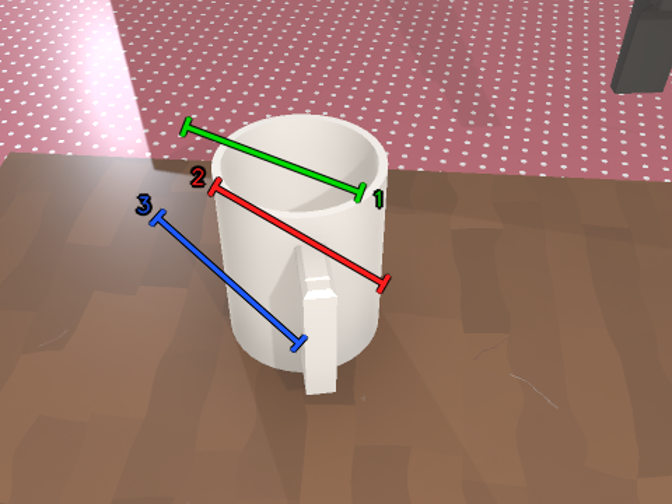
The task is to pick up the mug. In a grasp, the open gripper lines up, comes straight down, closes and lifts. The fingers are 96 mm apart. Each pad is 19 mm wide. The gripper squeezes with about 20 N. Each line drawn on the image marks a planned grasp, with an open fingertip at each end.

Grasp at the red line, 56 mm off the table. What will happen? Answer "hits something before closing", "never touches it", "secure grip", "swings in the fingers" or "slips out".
secure grip
